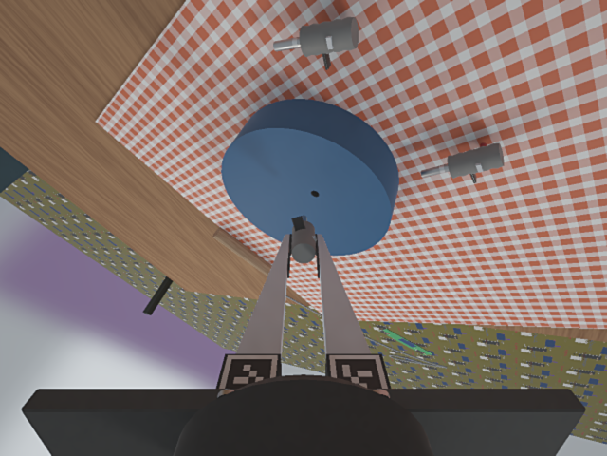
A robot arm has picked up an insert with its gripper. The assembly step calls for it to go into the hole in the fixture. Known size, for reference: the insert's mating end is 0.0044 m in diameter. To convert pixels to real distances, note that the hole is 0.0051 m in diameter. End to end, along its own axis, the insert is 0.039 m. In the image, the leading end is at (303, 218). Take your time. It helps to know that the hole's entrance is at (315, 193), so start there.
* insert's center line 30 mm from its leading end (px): (303, 244)
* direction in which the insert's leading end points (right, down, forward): [0.00, -0.46, 0.89]
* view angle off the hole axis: 50°
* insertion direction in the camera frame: [0.33, -0.77, 0.55]
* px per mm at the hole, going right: 1.6
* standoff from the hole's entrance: 19.8 mm
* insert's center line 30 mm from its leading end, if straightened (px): (285, 260)
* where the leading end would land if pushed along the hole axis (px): (313, 194)
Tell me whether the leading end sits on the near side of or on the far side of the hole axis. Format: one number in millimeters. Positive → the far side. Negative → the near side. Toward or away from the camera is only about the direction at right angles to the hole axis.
1.2
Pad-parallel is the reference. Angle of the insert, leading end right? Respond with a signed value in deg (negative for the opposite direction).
0
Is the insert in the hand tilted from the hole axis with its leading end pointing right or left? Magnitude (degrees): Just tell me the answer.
left, 10°
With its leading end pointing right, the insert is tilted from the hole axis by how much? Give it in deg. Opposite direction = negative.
-10
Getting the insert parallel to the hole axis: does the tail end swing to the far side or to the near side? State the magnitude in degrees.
far side, 31°
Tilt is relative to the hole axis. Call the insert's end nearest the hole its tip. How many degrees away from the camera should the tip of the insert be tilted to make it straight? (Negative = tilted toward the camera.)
-31°
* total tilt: 32°
